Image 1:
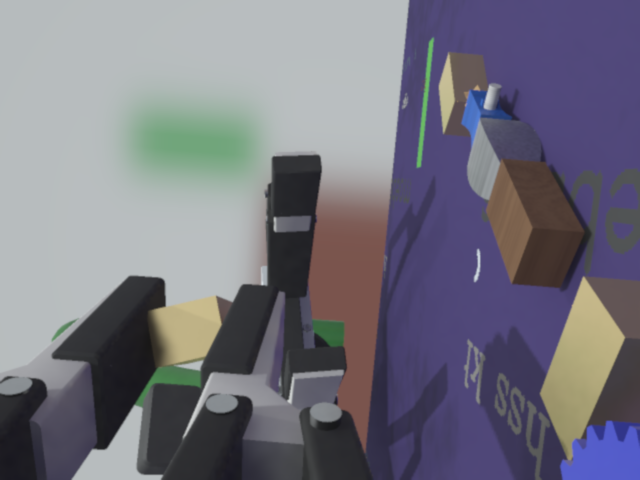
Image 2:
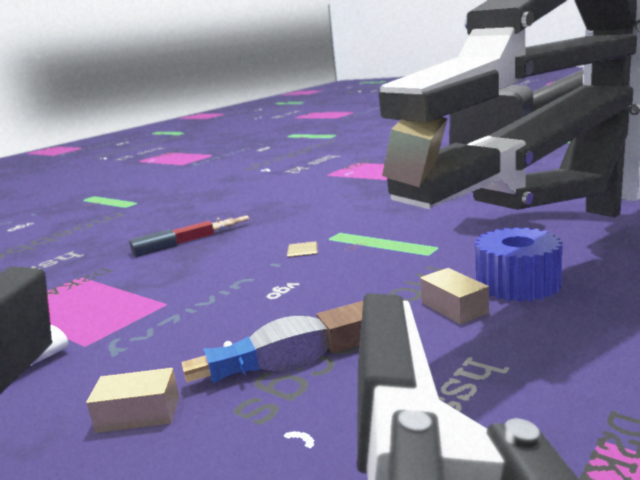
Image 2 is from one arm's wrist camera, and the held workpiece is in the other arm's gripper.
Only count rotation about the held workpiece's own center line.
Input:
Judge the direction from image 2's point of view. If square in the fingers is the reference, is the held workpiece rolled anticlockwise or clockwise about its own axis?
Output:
Clockwise
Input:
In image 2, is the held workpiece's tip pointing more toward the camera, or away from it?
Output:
Toward
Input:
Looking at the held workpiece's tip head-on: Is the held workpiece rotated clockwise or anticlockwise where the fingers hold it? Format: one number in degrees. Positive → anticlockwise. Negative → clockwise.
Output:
-17
